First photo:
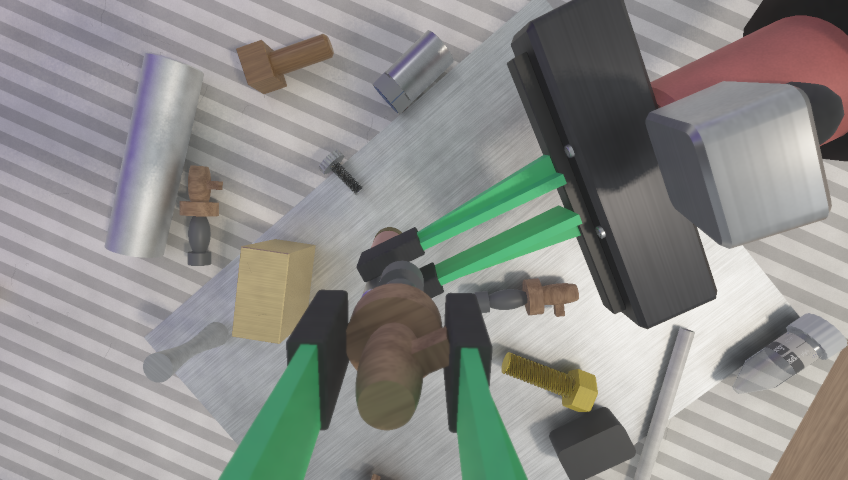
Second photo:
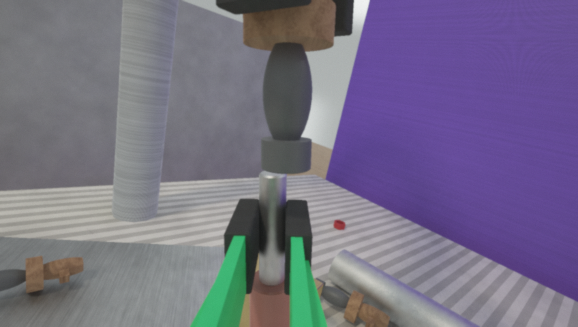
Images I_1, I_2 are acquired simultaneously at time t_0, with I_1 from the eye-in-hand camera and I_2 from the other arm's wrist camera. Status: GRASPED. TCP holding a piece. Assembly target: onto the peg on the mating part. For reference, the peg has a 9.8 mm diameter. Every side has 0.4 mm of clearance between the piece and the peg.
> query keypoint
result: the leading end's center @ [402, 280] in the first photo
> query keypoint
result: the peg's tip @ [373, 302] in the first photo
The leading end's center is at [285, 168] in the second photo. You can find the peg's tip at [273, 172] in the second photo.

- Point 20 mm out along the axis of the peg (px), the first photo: [367, 326]
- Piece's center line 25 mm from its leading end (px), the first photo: [398, 310]
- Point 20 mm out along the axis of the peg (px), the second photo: [273, 115]
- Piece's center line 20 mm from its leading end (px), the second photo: [287, 100]
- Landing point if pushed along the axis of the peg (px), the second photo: [285, 184]
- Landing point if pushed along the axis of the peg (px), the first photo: [402, 275]
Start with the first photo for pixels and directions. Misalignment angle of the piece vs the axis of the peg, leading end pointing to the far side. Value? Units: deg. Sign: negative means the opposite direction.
0
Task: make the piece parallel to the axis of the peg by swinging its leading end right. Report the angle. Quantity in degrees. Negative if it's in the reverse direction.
0
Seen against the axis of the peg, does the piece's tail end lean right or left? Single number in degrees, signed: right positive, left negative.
0
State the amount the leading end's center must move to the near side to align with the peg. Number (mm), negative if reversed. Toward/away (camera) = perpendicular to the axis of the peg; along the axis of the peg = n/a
-12.3
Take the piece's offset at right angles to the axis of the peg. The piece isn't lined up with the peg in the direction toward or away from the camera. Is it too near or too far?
Too near
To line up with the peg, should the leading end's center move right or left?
Left
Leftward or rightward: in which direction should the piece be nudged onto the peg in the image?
Leftward
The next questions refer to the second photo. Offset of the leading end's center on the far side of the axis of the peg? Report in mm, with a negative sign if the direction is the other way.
-14.3
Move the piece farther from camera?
Yes
